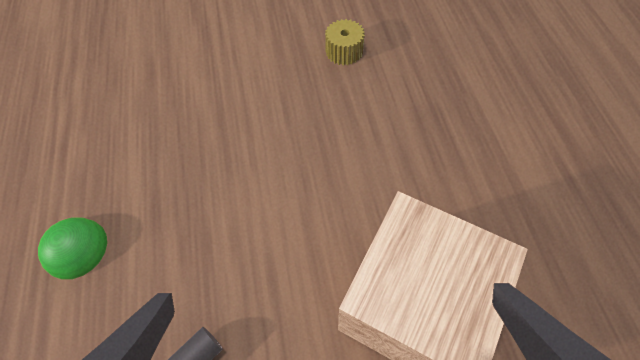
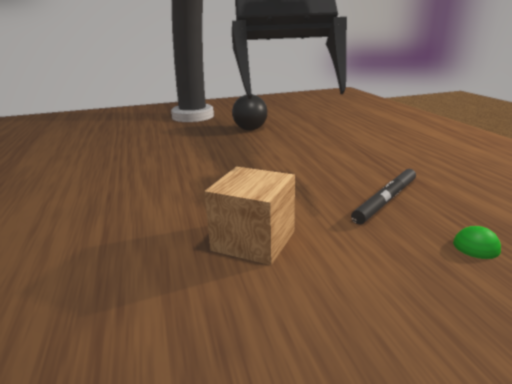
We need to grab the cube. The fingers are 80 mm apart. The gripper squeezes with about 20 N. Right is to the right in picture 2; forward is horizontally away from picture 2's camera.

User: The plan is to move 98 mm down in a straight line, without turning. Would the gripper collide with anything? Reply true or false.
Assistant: true
